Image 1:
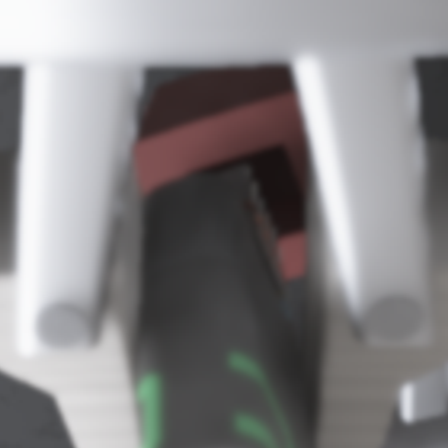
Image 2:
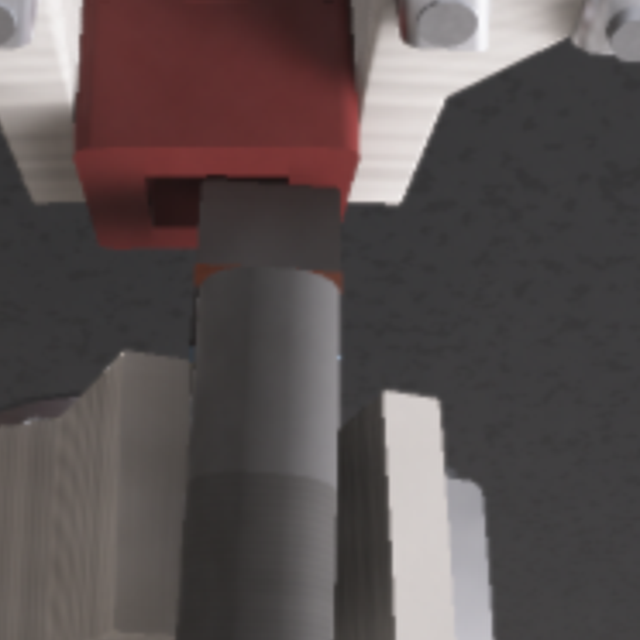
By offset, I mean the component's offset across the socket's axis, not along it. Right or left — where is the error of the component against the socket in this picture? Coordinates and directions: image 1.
Left
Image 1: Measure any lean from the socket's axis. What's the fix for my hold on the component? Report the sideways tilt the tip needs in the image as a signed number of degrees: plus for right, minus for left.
7.3°
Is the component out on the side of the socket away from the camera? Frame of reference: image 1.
Yes
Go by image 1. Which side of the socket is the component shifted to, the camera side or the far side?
The far side, 2.1 mm.
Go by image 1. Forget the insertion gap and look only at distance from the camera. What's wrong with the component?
Too far from the camera.
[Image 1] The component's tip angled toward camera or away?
toward
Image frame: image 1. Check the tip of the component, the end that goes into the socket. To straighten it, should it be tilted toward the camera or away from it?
Away from it
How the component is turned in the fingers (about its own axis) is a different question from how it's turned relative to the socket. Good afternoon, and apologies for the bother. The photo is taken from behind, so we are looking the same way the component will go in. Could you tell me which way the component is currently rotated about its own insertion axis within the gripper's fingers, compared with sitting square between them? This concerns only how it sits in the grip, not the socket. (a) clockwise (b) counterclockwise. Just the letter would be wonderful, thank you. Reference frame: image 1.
b
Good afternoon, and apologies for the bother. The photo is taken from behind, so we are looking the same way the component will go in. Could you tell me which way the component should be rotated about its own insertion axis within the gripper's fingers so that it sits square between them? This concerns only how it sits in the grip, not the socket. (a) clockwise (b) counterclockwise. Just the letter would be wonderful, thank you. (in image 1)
a
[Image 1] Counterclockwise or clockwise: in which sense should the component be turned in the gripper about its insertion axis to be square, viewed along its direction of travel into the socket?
Clockwise
